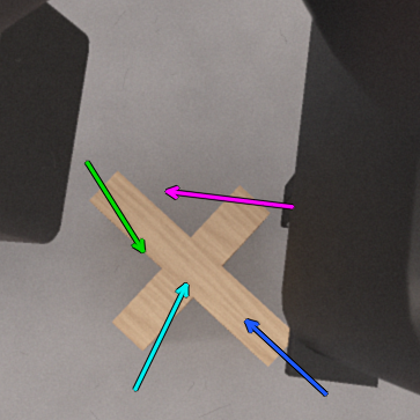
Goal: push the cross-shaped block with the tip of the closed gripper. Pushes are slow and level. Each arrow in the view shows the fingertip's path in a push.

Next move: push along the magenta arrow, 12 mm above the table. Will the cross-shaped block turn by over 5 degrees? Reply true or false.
true
